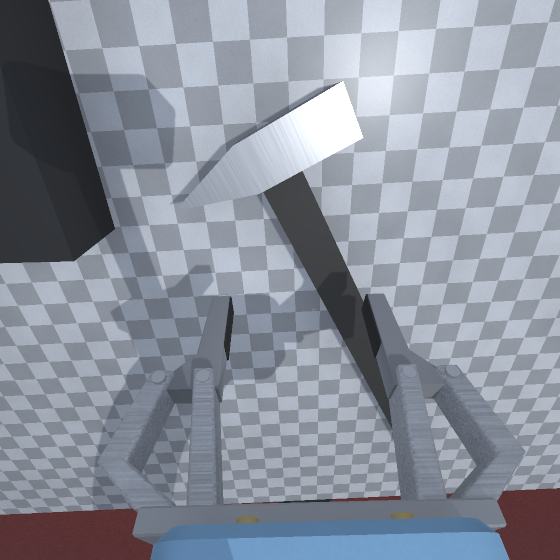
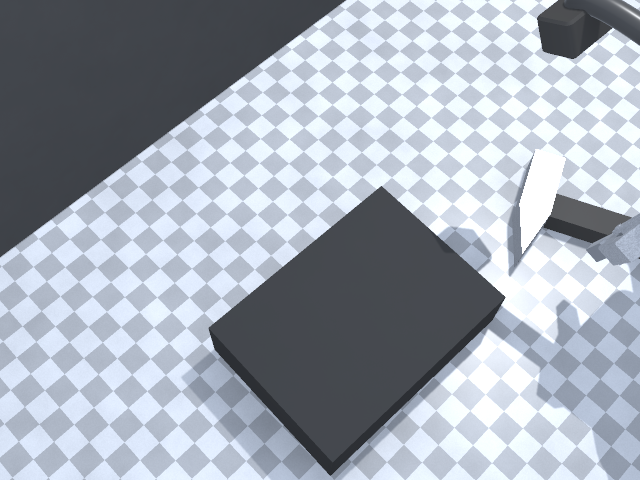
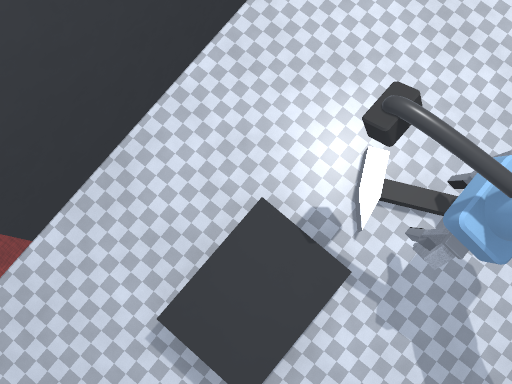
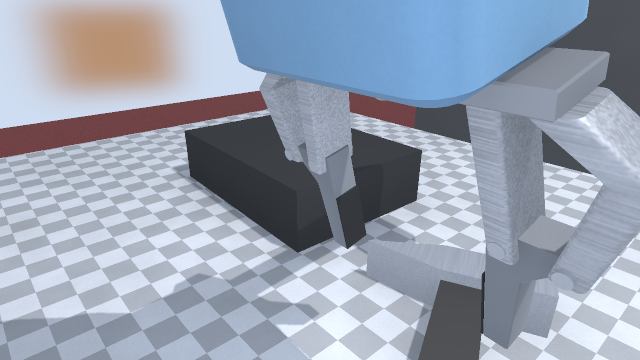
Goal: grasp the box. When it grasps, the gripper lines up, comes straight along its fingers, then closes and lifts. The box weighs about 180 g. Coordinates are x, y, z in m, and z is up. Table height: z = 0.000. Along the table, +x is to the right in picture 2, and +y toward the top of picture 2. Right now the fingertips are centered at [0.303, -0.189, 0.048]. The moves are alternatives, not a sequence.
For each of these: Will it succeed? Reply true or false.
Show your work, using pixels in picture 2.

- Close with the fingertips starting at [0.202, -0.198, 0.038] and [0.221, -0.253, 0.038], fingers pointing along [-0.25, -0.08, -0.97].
Open fingertips: [474, 239] and [511, 317]
Their height above the table: 0.038 m
Way in: clear.
The fingers overlap it by 0.002 m from their tips.
They meet a corner or a slope.
That's too steep for friction to hold.
Answer: false

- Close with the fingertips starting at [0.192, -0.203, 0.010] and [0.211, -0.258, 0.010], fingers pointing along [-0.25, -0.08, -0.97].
Open fingertips: [452, 263] and [487, 339]
Their height above the table: 0.010 m
Way in: clear.
The fingers overlap it by 0.032 m from their tips.
They meet a corner or a slope.
That's too steep for friction to hold.
Answer: false
